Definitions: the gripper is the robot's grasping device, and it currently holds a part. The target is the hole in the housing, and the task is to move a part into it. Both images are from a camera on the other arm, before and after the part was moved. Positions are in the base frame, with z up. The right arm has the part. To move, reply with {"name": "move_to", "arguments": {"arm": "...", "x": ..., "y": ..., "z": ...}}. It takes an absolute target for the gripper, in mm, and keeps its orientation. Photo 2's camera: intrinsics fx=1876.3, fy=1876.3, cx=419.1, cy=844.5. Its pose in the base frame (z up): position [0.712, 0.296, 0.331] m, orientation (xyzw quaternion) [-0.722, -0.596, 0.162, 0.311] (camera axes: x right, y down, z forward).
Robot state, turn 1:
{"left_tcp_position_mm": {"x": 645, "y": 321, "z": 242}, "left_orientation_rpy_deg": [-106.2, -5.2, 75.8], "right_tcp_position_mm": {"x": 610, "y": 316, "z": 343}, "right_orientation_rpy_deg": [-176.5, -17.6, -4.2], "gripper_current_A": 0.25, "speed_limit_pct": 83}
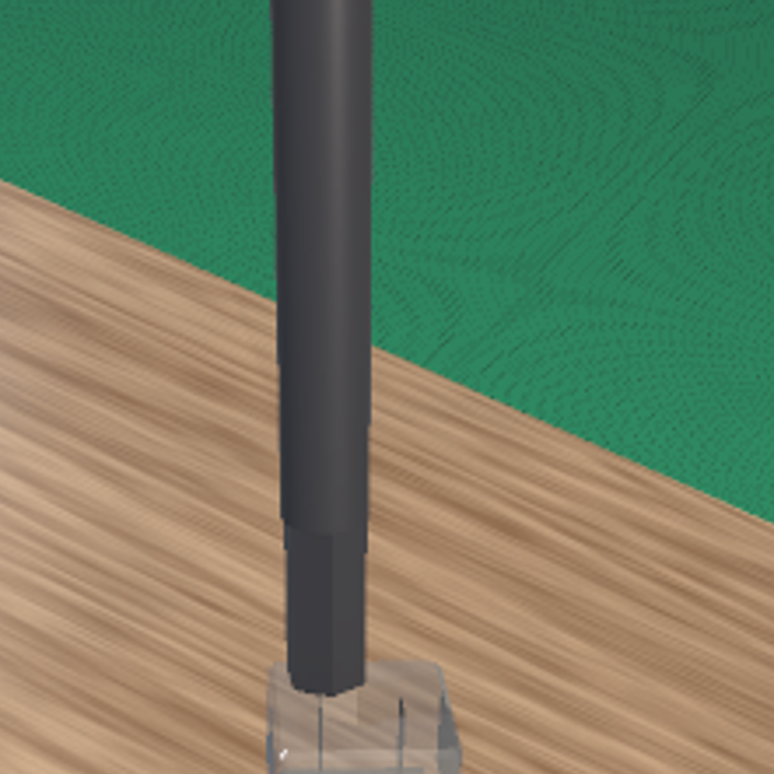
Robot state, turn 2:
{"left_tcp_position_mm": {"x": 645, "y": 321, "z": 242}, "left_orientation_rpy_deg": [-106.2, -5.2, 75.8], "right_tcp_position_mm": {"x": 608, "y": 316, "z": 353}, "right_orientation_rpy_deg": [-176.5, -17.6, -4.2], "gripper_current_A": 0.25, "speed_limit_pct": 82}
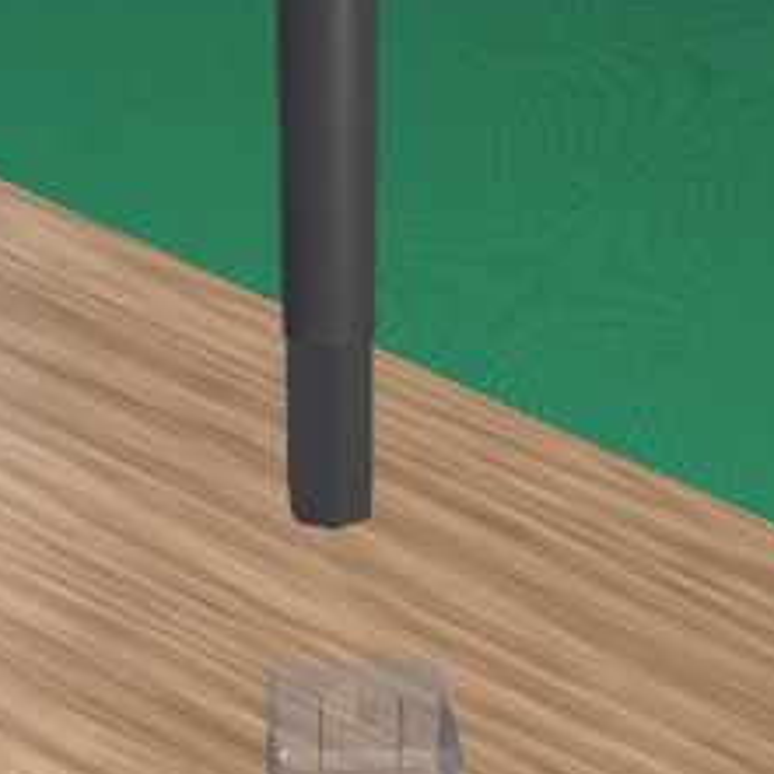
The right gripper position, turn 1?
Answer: {"x": 610, "y": 316, "z": 343}
